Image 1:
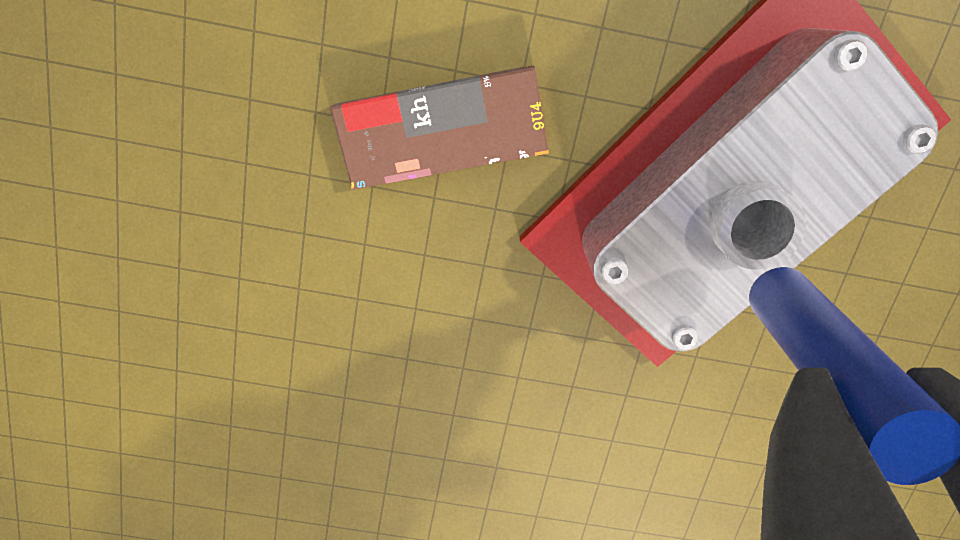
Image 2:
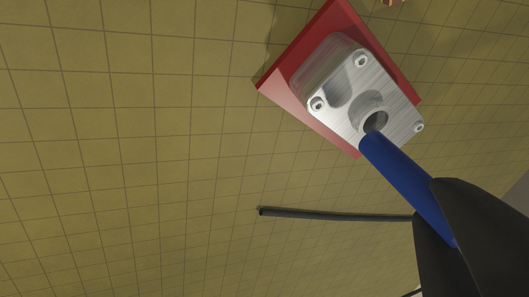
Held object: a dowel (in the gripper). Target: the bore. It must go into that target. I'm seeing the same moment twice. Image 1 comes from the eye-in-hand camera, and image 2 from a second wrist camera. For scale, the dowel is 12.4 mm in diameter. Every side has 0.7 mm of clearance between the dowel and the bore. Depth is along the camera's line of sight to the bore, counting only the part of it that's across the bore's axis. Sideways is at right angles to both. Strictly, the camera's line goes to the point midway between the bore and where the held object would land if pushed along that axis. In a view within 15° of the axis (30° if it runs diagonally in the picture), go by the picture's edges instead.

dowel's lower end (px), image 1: (779, 294)
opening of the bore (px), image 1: (762, 230)
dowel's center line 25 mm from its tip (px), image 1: (831, 353)
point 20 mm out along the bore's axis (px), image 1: (803, 263)
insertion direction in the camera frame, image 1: [0.00, -0.37, 0.93]
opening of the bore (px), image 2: (375, 122)
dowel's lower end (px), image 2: (370, 142)
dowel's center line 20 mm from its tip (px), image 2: (400, 170)
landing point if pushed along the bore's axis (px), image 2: (356, 127)
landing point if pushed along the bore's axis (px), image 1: (758, 274)

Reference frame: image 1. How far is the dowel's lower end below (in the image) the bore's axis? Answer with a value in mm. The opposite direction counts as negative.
+10.3

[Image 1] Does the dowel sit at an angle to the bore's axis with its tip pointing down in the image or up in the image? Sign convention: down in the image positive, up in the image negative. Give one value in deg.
0.0

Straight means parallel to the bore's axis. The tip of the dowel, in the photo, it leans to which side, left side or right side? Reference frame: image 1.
right

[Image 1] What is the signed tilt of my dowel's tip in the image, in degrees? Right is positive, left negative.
2.8°
